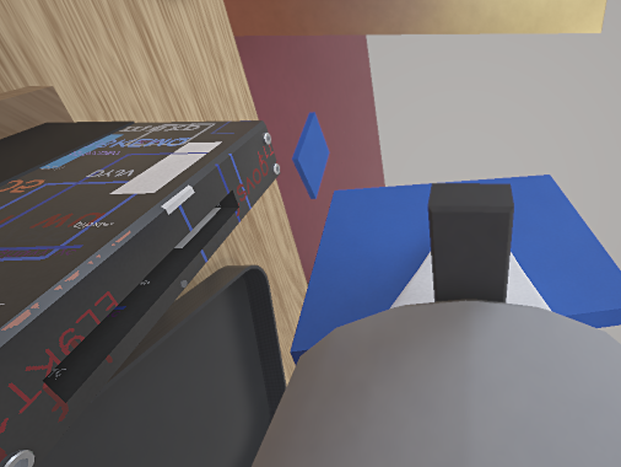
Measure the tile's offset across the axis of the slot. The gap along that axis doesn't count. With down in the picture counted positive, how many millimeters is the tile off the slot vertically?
-0.6 mm

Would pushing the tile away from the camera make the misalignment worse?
Yes

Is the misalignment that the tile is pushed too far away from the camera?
Yes

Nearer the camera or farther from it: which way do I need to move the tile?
Nearer the camera.

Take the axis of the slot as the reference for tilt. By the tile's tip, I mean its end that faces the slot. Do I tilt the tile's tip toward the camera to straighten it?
No.

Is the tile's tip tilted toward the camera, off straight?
Yes.

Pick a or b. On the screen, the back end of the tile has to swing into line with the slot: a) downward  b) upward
a

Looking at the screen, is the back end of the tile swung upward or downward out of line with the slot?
upward
